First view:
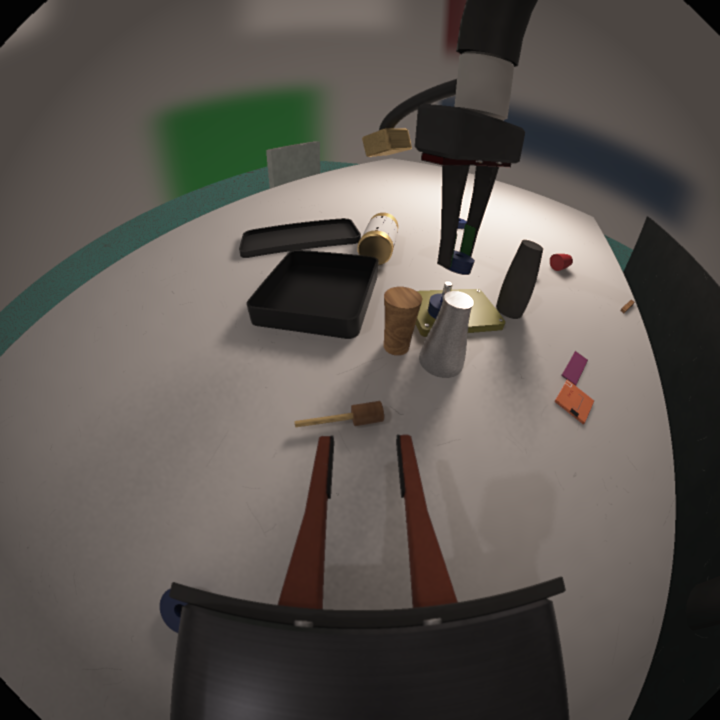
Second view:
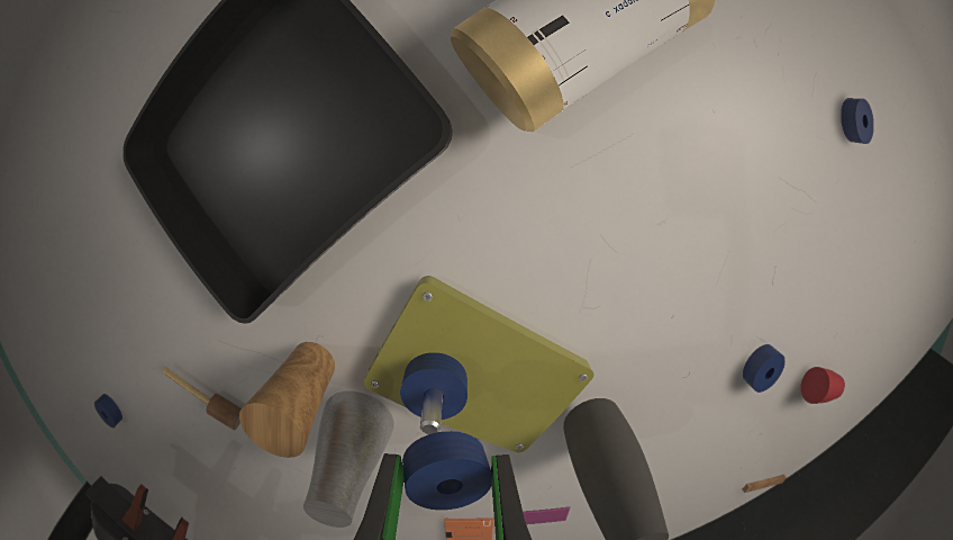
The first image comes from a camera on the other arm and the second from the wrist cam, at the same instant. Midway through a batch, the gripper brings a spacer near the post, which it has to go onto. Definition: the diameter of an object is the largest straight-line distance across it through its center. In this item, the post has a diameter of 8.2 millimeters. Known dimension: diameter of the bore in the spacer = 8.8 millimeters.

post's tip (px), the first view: [448, 283]
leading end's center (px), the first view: [455, 268]
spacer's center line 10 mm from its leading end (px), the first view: [458, 258]
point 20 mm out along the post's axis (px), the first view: [452, 265]
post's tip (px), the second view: [429, 429]
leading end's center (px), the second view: [443, 459]
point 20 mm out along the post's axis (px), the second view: [425, 468]
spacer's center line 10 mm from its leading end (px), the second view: [448, 480]
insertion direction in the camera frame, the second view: [-0.03, -0.33, 0.94]
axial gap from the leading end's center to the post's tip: 15.2 mm
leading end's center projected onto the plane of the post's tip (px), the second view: [445, 430]
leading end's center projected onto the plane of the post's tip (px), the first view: [452, 281]

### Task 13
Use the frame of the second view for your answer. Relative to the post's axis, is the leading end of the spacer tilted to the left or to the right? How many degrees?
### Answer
11° left

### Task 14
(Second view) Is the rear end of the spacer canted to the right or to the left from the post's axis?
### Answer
right
